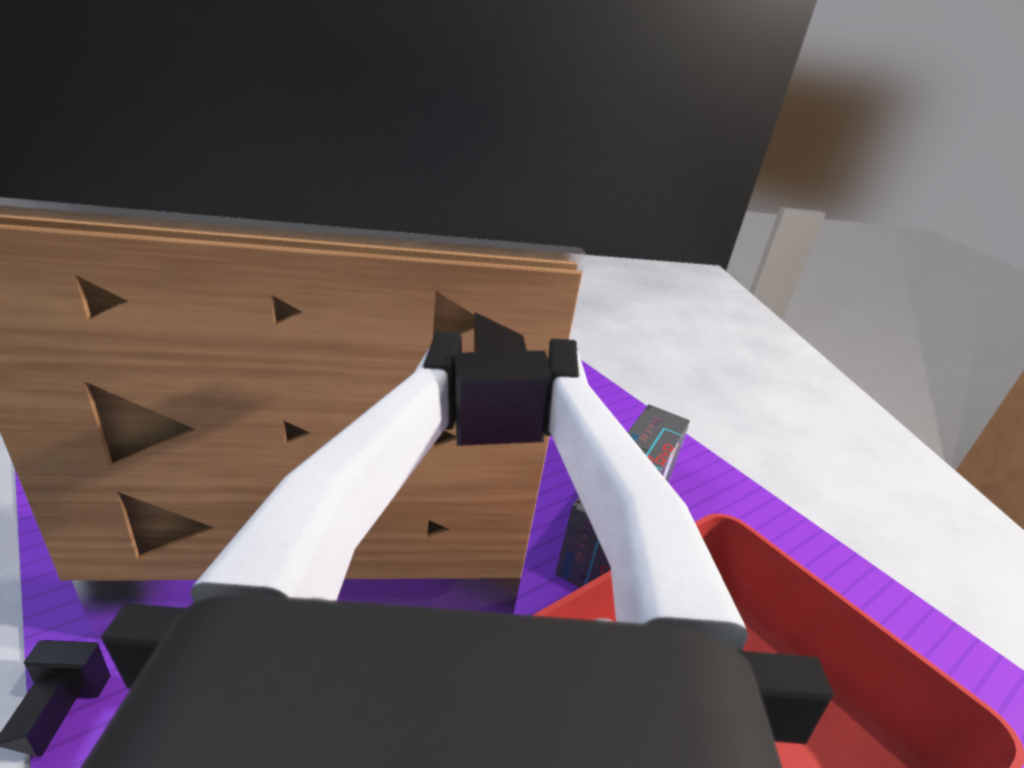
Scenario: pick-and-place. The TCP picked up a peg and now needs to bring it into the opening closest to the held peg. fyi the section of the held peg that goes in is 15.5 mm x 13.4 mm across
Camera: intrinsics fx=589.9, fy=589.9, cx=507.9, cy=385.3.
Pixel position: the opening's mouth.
(452, 321)
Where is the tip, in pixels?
(490, 334)
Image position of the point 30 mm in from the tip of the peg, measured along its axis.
(501, 404)
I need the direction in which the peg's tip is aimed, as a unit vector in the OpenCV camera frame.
[-0.11, -0.61, 0.79]
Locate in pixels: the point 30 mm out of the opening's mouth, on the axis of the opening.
(456, 374)
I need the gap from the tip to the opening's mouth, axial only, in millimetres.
16.3 mm
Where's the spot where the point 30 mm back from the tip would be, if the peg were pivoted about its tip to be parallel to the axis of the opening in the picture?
(501, 395)
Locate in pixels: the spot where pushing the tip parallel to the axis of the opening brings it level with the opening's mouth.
(485, 308)
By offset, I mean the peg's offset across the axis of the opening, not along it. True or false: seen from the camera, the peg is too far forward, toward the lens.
True
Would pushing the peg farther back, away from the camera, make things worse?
No
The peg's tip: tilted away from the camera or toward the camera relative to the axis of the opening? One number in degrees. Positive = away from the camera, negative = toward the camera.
-5
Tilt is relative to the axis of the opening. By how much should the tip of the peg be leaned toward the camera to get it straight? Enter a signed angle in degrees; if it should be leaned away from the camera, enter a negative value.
-5°
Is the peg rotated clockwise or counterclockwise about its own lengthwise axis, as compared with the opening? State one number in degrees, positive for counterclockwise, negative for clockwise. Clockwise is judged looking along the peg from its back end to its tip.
+5
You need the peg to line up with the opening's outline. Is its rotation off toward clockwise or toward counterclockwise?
It's off toward counterclockwise.
